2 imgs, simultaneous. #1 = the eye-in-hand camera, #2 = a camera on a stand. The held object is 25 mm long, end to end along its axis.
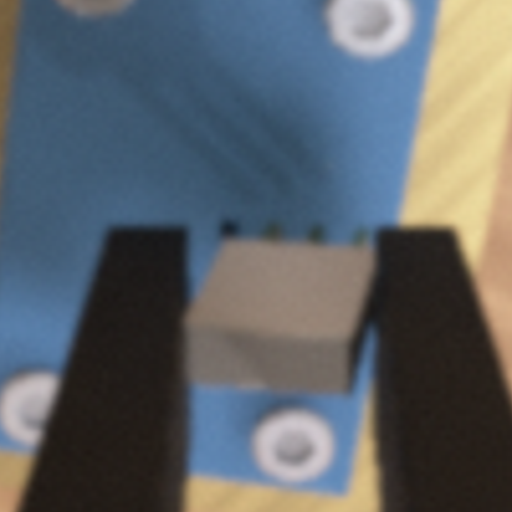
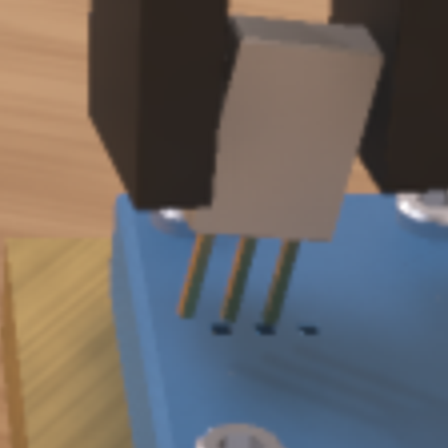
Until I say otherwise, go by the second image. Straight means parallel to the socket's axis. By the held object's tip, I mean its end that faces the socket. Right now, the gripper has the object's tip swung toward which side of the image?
Left
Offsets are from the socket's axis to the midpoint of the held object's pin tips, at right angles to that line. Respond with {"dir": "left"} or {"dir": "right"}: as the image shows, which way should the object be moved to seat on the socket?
{"dir": "right"}
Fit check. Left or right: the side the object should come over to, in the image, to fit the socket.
Right
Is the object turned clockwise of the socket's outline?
No.
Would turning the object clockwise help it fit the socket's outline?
Yes.
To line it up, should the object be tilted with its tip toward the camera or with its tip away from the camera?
Tilt it 2° with its tip away from the camera.
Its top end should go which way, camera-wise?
Toward the camera.
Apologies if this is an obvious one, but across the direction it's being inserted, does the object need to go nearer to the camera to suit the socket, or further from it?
further
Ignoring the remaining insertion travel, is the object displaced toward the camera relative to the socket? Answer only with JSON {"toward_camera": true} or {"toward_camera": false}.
{"toward_camera": true}
